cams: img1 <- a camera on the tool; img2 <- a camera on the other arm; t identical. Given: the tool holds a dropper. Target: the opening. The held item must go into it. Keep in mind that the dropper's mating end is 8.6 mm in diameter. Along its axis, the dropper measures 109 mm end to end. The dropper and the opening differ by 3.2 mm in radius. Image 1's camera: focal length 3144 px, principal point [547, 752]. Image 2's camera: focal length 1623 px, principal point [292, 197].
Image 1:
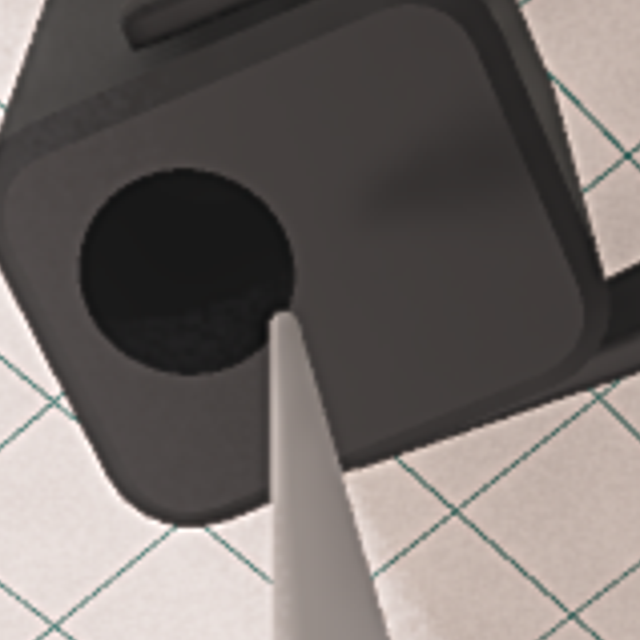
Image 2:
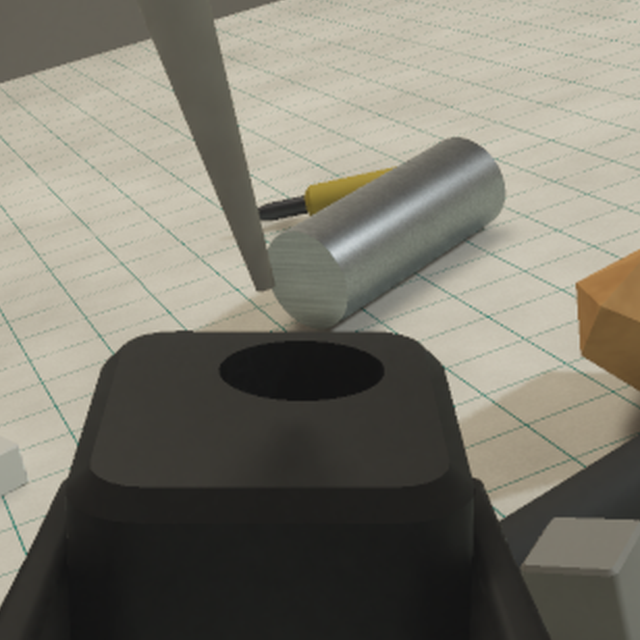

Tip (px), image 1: [284, 322]
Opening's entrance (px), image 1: [187, 273]
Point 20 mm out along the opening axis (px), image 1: [174, 366]
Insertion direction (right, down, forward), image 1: [-0.06, -0.44, 0.90]
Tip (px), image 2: [265, 288]
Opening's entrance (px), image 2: [301, 369]
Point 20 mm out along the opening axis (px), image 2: [302, 155]
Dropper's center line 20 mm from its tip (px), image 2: [194, 66]
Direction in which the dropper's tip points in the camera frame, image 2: [0.29, 0.93, 0.22]
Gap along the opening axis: 9.8 mm
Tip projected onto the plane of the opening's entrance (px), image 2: [266, 394]
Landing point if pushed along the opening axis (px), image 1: [286, 279]
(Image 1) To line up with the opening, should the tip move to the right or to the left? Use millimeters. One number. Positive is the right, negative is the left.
-6.9
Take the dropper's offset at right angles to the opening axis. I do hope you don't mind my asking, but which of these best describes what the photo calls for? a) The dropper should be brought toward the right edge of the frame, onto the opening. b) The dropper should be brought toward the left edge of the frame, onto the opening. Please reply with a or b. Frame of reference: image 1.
b
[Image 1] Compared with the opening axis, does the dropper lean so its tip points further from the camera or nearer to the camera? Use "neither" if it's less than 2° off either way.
Nearer
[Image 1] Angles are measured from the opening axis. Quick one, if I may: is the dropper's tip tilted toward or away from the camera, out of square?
Toward
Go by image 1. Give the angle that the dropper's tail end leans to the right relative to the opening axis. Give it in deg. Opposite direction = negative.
7
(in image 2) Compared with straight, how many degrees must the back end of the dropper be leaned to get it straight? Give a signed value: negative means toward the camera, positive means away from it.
-2°
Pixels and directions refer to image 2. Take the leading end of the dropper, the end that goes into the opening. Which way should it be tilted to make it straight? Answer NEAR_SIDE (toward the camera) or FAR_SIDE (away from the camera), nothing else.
FAR_SIDE
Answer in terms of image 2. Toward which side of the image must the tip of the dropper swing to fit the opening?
Left
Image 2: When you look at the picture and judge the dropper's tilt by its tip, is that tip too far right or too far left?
The tip is too far right.
